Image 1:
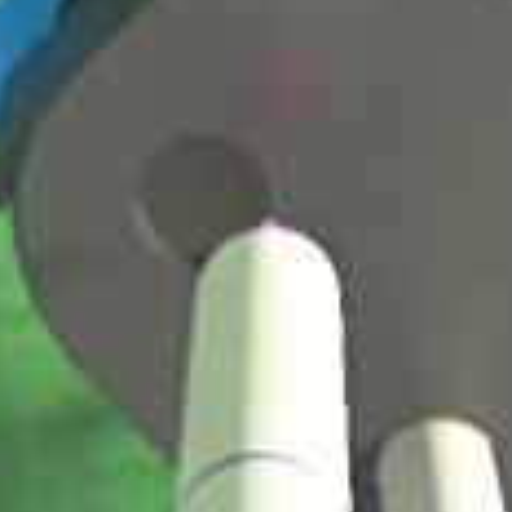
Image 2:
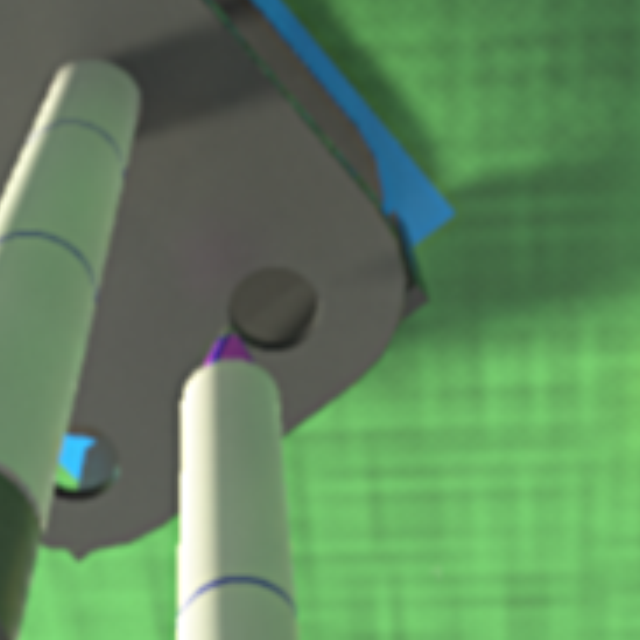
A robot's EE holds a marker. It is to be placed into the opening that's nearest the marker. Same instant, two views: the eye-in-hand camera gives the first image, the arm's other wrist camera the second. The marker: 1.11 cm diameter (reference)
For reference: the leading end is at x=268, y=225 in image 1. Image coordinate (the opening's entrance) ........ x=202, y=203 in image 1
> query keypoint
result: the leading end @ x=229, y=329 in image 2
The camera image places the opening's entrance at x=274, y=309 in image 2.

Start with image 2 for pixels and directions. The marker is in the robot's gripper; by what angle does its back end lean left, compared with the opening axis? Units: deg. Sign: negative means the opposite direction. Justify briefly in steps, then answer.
Leading end at x=229, y=329
50 mm back along its center line: x=236, y=569
If it were straight, that would be at x=226, y=541
The difference has a component of 9.1 px right
At about 10.23 px/mm, that's 9.1 / 10.23 = 0.9 mm
Its back end leans asin(0.9 / 50) = 1° that way, so its leading end points left
So: -1
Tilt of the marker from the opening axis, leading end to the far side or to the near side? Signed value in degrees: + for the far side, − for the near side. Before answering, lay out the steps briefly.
Leading end at x=229, y=329
50 mm back along its center line: x=236, y=569
If it were straight, that would be at x=226, y=541
The difference has a component of 29.9 px to the far side
At about 8.76 px/mm, that's 29.9 / 8.76 = 3.4 mm
Its back end leans asin(3.4 / 50) = 4° that way, so its leading end points to the near side
So: -4
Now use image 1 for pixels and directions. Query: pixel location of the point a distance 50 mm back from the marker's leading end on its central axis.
x=261, y=478
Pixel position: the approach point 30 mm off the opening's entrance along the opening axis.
x=196, y=356
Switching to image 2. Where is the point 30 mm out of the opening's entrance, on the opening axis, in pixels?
x=280, y=415
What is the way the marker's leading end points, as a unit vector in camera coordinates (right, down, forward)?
[-0.03, -0.46, 0.89]
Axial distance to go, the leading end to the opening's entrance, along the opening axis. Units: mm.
5.6 mm
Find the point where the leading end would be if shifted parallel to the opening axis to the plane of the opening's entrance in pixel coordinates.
x=229, y=311
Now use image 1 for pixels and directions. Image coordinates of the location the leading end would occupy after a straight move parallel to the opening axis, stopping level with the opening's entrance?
x=267, y=200
